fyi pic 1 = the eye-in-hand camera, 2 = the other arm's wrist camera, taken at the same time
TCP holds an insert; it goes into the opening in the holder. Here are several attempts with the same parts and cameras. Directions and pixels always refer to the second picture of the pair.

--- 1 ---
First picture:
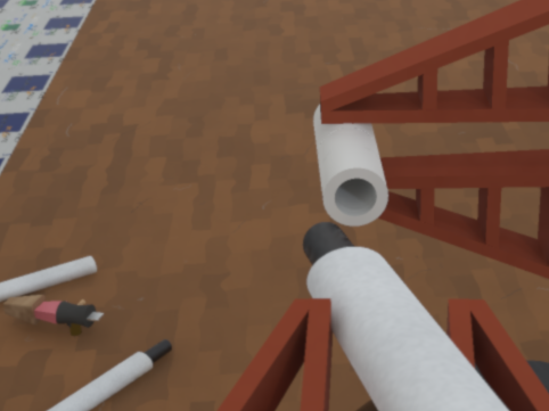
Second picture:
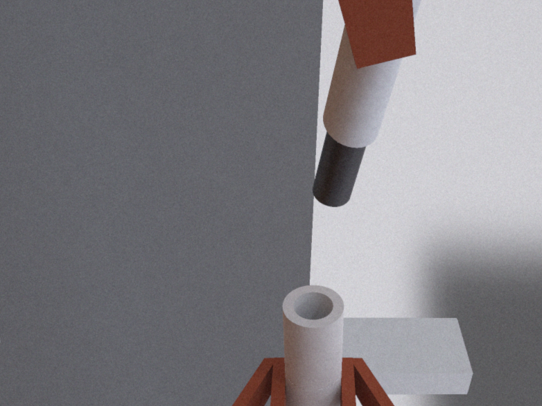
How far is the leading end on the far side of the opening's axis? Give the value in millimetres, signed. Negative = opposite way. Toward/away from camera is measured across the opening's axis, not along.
5.2
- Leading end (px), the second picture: (331, 193)
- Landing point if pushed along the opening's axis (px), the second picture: (329, 281)

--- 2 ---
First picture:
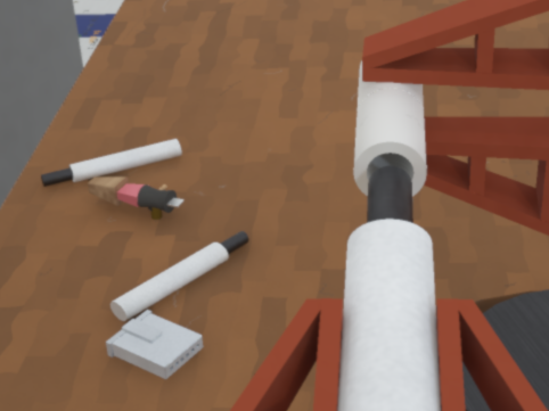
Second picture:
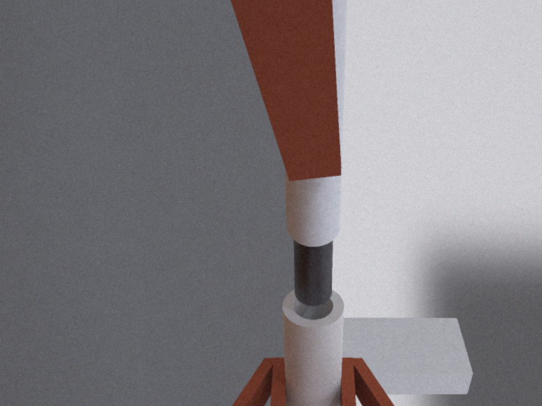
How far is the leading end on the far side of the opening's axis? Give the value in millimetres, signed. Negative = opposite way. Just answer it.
0.0
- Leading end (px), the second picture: (313, 293)
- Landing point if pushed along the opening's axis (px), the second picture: (313, 305)

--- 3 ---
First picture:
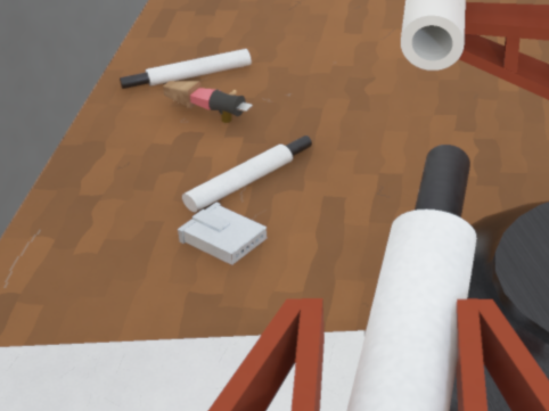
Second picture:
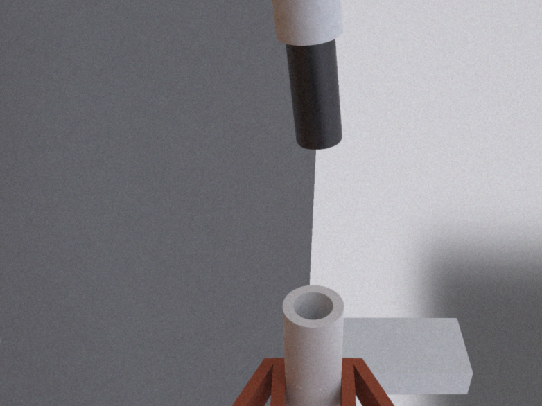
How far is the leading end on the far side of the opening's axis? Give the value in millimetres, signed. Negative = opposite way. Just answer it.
-3.0
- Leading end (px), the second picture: (319, 140)
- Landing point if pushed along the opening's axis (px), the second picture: (318, 320)

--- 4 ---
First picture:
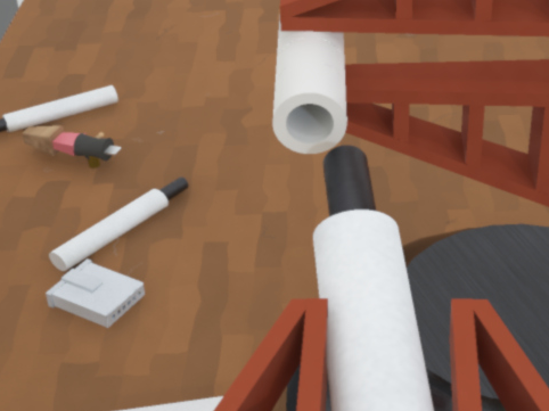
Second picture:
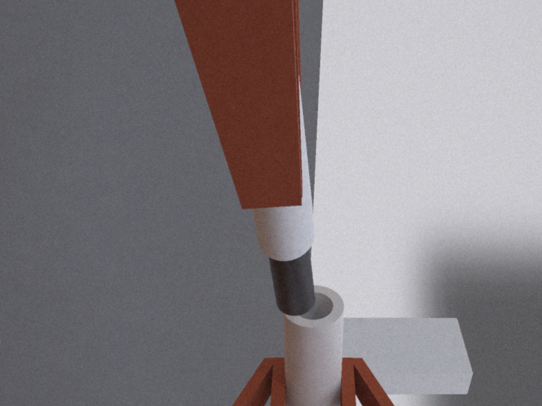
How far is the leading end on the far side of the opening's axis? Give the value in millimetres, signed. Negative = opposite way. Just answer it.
-4.0
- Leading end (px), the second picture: (296, 301)
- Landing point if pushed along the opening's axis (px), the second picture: (296, 326)

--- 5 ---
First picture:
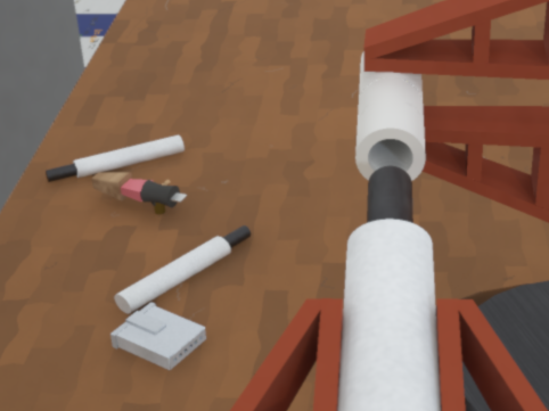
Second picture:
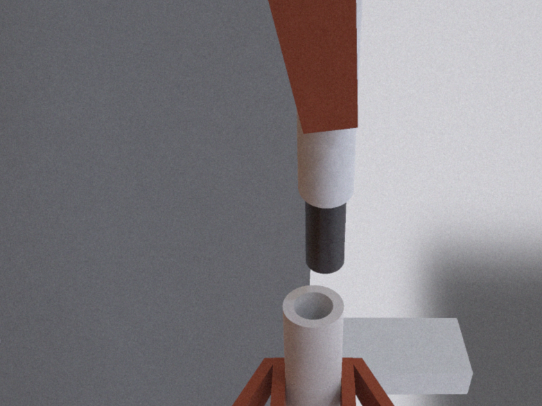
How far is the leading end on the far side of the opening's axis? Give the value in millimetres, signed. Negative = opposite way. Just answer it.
0.1
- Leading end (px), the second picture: (324, 261)
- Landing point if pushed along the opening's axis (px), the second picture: (324, 305)

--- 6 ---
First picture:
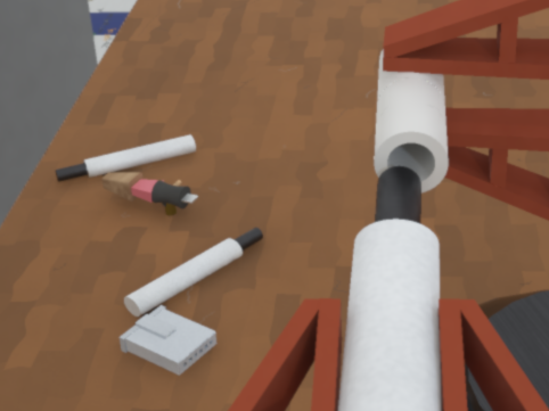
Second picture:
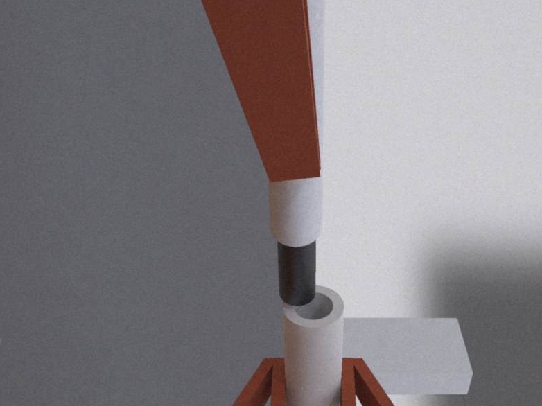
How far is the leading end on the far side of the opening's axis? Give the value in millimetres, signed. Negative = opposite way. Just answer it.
1.4
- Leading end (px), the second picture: (297, 294)
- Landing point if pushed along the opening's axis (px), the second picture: (297, 299)
